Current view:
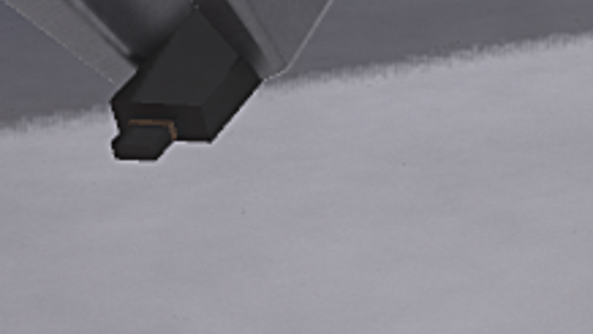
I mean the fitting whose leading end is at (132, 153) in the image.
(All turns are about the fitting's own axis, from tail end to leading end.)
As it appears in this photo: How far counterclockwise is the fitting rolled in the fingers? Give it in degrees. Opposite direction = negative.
-26

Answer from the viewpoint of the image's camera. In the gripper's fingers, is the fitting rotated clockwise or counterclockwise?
Clockwise
